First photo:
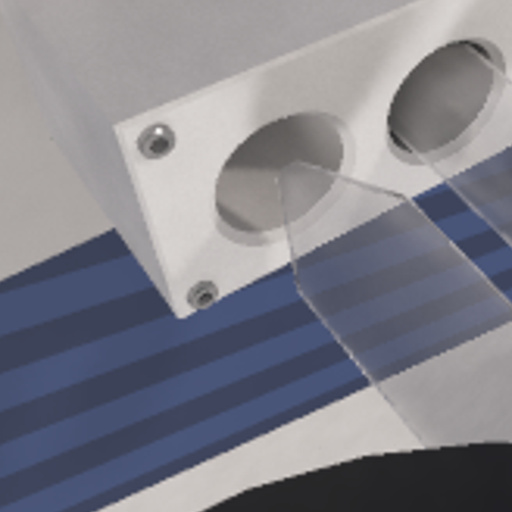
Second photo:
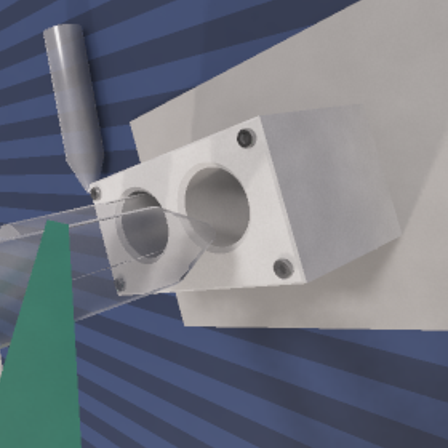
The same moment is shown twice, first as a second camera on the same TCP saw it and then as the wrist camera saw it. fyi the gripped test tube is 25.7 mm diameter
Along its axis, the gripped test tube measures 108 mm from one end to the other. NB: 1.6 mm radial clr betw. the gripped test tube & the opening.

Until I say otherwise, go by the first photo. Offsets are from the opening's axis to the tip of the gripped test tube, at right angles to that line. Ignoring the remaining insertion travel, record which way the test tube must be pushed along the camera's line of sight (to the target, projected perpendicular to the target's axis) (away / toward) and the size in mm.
Away, 8 mm
